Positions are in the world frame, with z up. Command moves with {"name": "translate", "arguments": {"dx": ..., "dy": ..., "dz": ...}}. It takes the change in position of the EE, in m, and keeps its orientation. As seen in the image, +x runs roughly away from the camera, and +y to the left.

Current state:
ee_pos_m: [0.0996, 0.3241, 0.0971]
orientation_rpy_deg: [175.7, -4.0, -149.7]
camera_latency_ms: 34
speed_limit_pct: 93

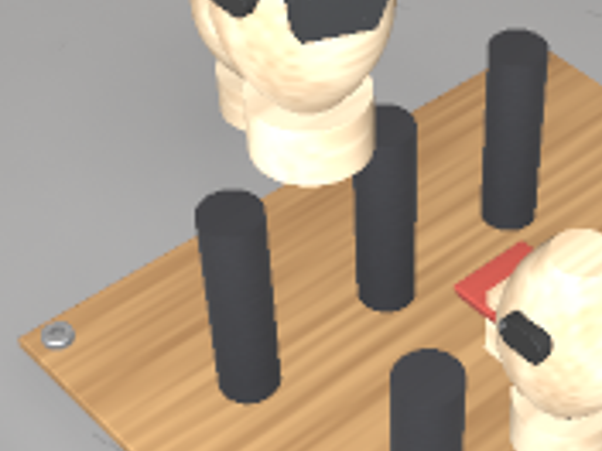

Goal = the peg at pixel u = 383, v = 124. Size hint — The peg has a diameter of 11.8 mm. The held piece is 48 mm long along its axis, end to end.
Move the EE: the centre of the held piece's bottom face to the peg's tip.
{"name": "translate", "arguments": {"dx": 0.0266, "dy": -0.0086, "dz": -0.0178}}

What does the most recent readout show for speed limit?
93%
